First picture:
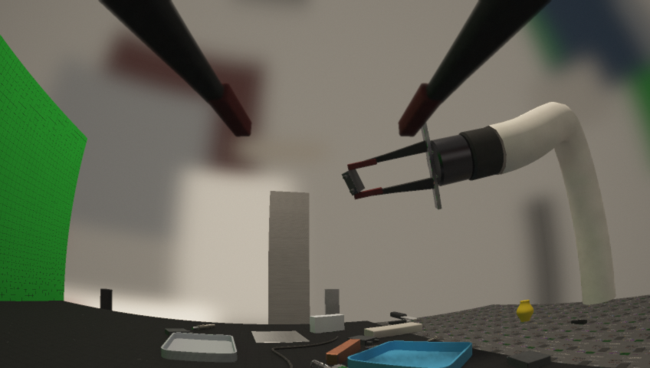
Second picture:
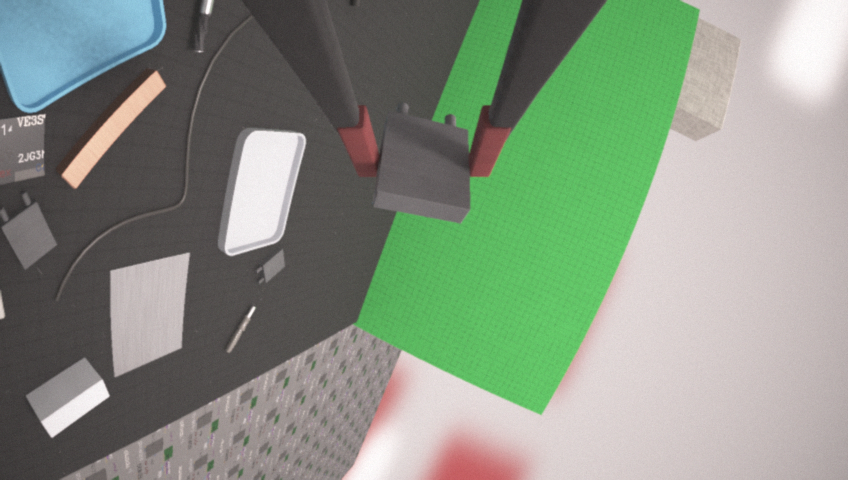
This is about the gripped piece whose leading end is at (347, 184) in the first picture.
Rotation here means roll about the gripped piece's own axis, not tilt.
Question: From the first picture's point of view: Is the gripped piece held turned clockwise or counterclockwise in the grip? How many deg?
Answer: 15.9° counterclockwise

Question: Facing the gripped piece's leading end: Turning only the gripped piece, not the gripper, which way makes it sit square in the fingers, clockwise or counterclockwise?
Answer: Clockwise

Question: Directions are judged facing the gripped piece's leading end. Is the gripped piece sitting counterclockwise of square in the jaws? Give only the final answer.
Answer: Yes

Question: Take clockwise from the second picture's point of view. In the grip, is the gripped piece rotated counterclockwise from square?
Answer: No
